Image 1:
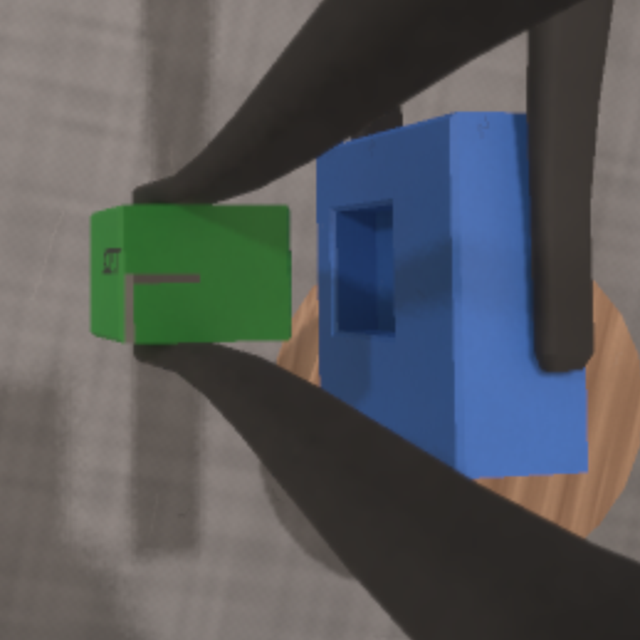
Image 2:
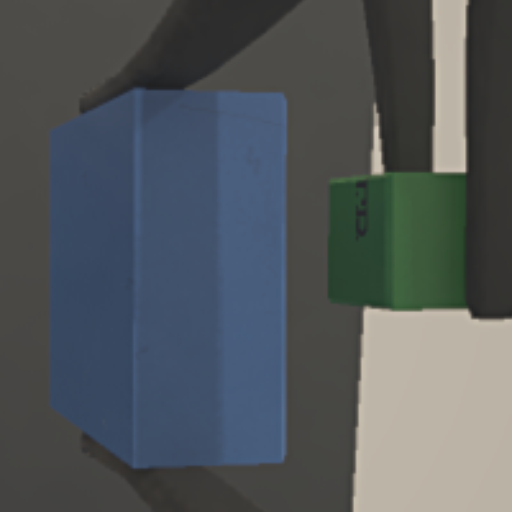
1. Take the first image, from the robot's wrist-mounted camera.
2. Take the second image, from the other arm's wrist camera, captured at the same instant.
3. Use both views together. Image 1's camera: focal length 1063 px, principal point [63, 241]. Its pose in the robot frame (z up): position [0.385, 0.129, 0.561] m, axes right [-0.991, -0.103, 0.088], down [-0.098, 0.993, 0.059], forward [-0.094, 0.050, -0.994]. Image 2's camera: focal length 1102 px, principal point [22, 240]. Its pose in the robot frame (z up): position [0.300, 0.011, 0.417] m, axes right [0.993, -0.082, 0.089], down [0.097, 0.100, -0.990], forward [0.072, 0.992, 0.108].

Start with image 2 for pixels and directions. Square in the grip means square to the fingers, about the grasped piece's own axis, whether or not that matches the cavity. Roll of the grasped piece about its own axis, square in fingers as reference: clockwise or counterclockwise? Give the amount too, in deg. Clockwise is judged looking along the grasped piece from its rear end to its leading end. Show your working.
Across its leading end, its midline runs from [355, 301] to [355, 180]
Square in the fingers, that would run from [355, 301] to [355, 180]
So it's rolled about 0°
Answer: 0°
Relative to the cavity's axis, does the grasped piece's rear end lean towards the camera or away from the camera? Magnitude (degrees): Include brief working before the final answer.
Leading end at [355, 241]
10 mm back along its center line: [432, 241]
If it were straight, that would be at [432, 241]
The difference has a component of 0.0 px towards the camera
At about 4.53 px/mm, that's 0.0 / 4.53 = 0.0 mm
Its rear end leans asin(0.0 / 10) = 0° that way
Answer: 0°
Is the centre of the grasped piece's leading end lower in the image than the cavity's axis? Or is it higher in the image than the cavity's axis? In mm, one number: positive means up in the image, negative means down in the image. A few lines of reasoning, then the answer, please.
Leading end at [355, 241], cavity at [225, 311]
Gap along the axis ≈ 16.2 mm
Pushed straight in, it lands at [225, 241]
Its miss has a component of 70.4 px up in the image
Scale that way ≈ 8.68 px/mm
Offset = 70.4 / 8.68 = 8.1 mm
Answer: +8.1
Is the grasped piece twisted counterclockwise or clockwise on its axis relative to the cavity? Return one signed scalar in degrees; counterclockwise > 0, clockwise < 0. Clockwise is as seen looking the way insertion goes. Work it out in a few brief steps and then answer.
Across its leading end, its midline runs from [355, 301] to [355, 180]
Matched to the cavity, that would run from [355, 301] to [355, 180]
So it's rolled about 0°
Answer: 0
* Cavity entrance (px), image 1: [360, 271]
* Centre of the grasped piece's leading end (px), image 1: [267, 272]
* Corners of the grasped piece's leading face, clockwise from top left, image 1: [246, 217], [290, 210], [292, 334], [247, 328]
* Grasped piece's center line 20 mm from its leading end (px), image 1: [108, 274]
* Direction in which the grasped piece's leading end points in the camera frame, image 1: [0.98, 0.00, 0.19]
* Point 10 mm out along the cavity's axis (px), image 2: [306, 310]
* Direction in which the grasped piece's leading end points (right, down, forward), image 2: [-0.98, 0.00, -0.18]
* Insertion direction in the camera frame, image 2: [-0.98, 0.00, -0.18]
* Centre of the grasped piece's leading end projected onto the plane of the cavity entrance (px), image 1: [390, 271]
